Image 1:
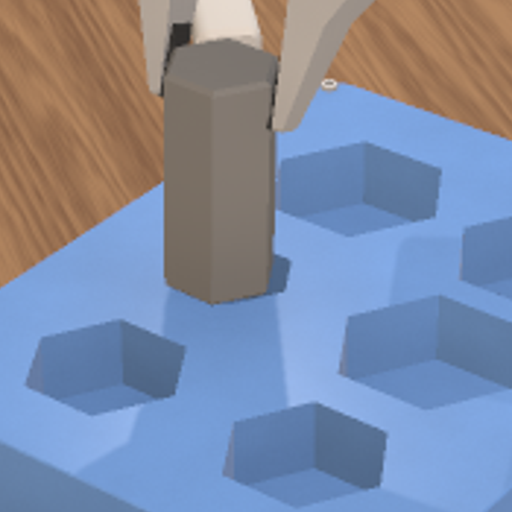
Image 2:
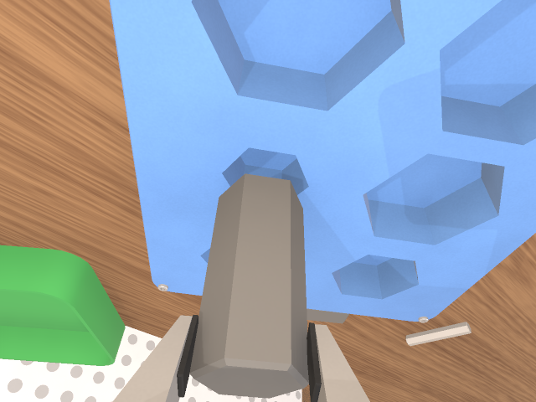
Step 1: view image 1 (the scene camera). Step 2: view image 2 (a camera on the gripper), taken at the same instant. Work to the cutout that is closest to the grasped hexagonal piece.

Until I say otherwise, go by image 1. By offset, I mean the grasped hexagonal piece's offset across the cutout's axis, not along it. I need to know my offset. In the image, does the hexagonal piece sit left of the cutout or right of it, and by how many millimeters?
Left of it, 4.8 mm
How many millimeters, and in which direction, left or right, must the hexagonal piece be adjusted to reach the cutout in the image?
4.8 mm, right
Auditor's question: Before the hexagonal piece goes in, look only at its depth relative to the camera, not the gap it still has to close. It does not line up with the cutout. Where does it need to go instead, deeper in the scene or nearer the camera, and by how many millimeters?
Deeper in the scene, 6.0 mm
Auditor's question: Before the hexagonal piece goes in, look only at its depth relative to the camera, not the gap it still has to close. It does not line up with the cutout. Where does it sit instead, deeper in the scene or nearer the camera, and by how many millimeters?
Nearer the camera, 6.0 mm
